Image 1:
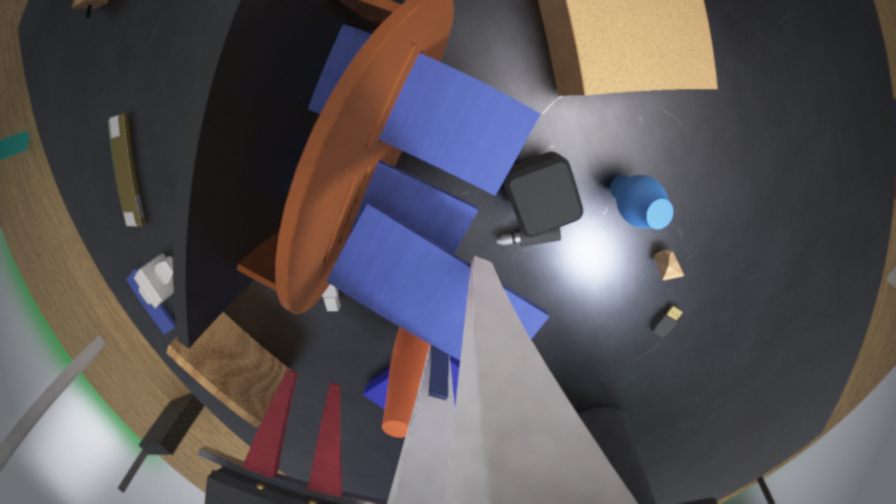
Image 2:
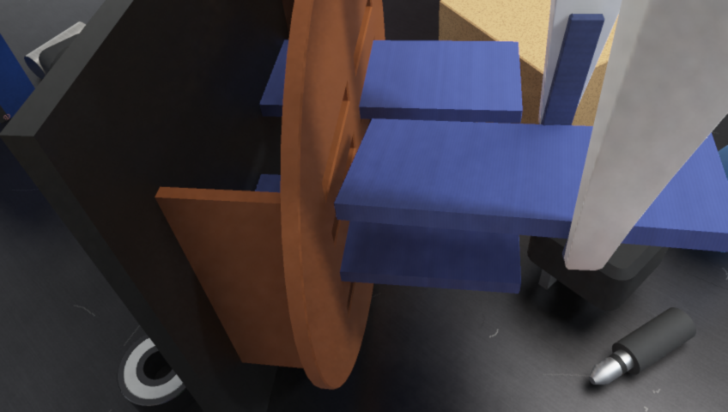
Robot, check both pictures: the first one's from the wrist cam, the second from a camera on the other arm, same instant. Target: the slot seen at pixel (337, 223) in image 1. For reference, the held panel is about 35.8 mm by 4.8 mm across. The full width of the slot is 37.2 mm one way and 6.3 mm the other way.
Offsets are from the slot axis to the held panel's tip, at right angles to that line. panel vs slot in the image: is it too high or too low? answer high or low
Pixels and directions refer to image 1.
low
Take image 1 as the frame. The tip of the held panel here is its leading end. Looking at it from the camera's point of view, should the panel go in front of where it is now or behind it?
front
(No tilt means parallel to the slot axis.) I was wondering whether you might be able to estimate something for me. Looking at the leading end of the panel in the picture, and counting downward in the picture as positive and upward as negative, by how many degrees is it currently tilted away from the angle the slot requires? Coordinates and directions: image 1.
-7°
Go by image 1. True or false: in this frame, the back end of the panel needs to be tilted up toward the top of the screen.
True
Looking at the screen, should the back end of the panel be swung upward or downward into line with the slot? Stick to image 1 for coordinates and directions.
upward
